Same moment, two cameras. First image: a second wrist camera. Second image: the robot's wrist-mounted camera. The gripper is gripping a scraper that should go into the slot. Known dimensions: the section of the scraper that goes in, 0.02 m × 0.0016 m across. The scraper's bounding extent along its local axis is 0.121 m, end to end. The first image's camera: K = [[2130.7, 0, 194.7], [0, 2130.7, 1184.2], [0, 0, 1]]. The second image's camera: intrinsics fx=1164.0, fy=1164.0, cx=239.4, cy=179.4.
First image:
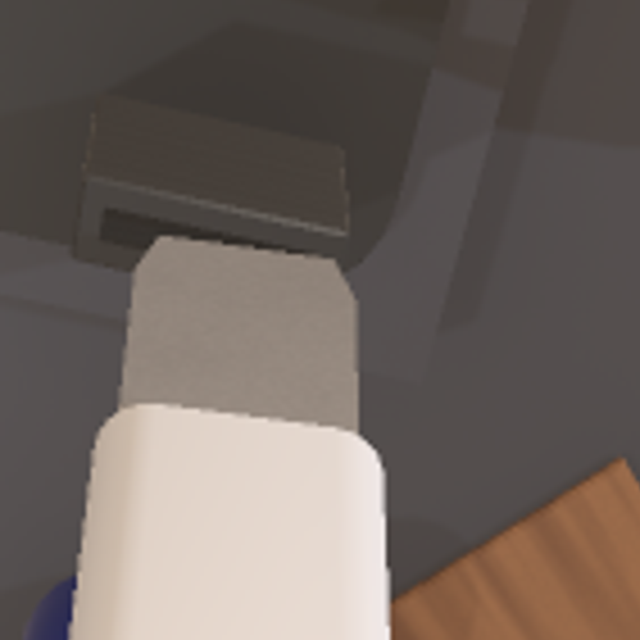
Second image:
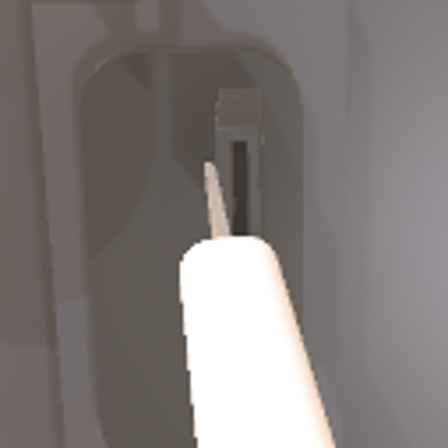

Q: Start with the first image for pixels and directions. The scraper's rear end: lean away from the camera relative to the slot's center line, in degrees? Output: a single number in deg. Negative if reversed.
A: 6
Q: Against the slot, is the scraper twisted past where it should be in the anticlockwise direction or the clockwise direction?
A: anticlockwise
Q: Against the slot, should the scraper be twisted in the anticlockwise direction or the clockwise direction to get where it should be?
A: clockwise
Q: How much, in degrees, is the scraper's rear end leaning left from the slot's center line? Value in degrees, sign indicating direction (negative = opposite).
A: 1
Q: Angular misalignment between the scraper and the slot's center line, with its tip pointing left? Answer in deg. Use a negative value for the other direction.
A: -1
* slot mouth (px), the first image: (209, 247)
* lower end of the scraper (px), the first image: (246, 251)
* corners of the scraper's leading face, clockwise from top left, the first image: (159, 235), (333, 259), (331, 268), (158, 244)
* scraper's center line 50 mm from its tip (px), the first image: (232, 552)
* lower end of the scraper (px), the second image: (212, 208)
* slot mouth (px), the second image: (239, 200)
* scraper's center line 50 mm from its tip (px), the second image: (240, 349)
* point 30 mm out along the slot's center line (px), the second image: (236, 270)
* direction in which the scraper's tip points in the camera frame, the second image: [-0.09, -0.33, 0.94]
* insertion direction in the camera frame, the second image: [0.02, -0.34, 0.94]
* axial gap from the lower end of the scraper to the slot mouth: 11.3 mm
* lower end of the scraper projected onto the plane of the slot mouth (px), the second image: (215, 185)
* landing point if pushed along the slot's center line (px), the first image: (246, 210)
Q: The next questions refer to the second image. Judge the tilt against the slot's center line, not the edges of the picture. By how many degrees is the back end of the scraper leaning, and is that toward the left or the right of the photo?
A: 6°, toward the right.
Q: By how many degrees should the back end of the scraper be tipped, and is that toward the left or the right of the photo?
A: 6°, toward the left.
